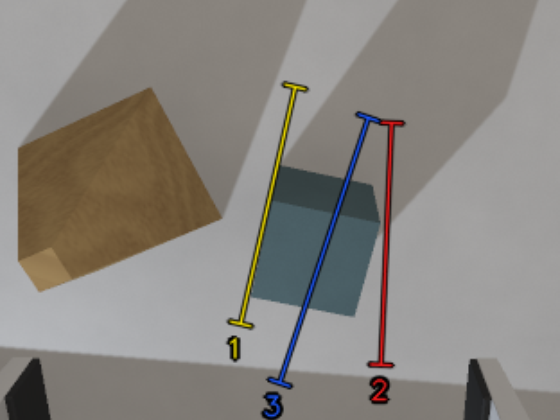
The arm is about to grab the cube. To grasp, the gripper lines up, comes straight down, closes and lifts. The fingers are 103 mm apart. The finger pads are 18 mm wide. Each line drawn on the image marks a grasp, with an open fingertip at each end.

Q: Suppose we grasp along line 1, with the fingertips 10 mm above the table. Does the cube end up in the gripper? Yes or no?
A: Yes
